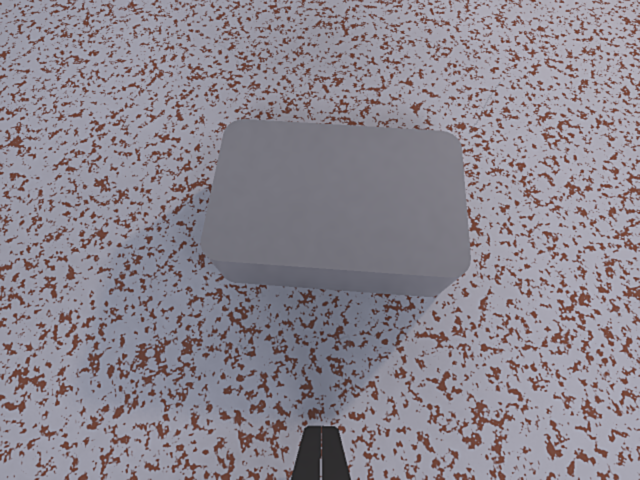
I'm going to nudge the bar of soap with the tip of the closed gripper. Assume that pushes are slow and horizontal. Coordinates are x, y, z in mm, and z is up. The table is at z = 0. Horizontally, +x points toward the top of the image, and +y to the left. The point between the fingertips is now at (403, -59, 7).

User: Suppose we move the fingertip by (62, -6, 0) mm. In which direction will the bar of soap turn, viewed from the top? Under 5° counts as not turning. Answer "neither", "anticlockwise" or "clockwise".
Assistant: neither
